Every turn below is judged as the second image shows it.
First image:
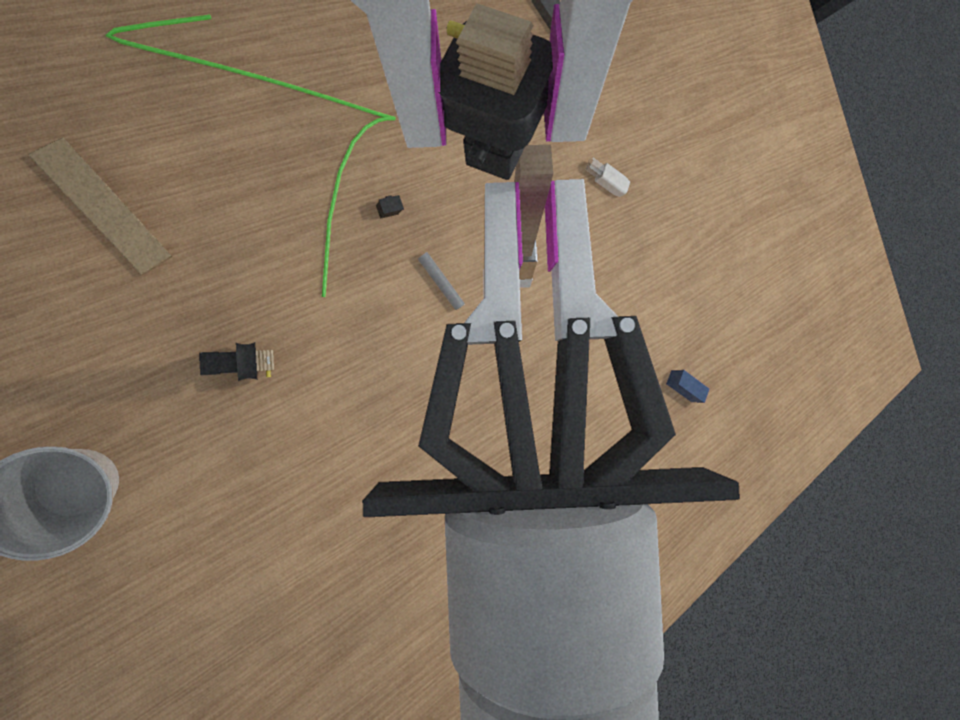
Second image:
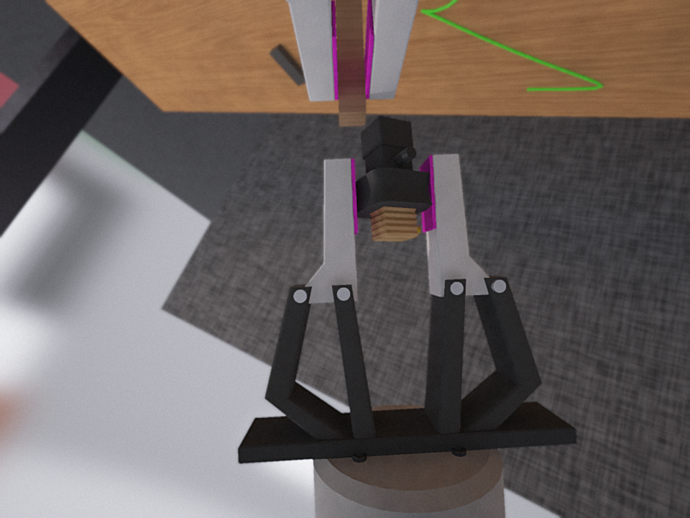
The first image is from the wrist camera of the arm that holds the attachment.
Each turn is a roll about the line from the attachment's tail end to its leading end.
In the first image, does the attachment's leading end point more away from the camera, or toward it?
away

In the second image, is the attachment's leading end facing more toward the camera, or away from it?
away

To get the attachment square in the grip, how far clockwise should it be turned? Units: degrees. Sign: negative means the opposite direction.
-26

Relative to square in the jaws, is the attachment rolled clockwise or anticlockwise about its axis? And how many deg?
clockwise, 26°
